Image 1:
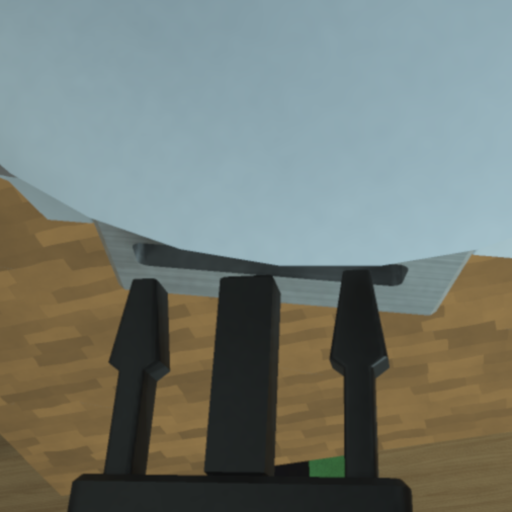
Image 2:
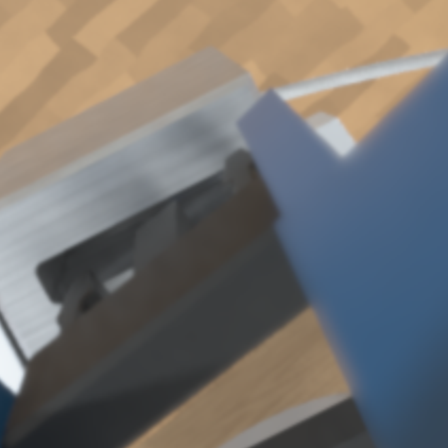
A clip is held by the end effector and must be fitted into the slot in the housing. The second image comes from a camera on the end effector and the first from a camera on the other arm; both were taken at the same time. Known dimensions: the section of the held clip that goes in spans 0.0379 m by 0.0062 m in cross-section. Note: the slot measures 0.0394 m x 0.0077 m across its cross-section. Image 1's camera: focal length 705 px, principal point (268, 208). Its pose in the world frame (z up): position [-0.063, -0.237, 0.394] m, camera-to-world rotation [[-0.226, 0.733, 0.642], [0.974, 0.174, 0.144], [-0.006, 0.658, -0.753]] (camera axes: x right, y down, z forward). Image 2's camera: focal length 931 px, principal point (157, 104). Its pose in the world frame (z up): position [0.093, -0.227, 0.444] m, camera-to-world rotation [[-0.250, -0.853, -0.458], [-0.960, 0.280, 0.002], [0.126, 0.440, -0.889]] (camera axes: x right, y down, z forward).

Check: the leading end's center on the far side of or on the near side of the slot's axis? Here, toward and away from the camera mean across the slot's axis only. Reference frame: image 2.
near side
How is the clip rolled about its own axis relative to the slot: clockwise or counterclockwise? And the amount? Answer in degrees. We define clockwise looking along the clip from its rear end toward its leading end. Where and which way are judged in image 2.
counterclockwise, 12.2°
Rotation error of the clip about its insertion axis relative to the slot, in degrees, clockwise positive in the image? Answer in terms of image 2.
-12.2
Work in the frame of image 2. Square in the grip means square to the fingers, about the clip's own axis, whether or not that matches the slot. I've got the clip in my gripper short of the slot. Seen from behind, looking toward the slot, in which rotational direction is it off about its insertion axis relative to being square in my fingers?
Clockwise
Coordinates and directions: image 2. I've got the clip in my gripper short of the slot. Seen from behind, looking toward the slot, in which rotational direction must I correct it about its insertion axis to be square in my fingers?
Counter-clockwise
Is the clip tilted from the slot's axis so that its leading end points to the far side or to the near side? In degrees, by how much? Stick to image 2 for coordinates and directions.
near side, 0.7°
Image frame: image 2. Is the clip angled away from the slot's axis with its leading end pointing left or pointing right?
right
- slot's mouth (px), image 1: (269, 265)
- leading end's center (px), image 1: (251, 283)
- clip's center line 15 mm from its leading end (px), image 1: (245, 387)
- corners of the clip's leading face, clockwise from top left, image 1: (130, 278), (370, 269), (373, 287), (145, 295)
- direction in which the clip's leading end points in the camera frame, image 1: [0.04, -0.87, 0.49]
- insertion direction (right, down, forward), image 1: [0.08, -0.87, 0.49]
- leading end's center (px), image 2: (167, 230)
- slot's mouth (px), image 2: (153, 231)
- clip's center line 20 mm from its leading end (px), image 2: (169, 271)
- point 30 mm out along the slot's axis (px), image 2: (160, 293)
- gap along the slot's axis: 3.1 mm
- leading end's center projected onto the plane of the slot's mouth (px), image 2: (166, 225)
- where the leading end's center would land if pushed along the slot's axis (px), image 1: (253, 263)
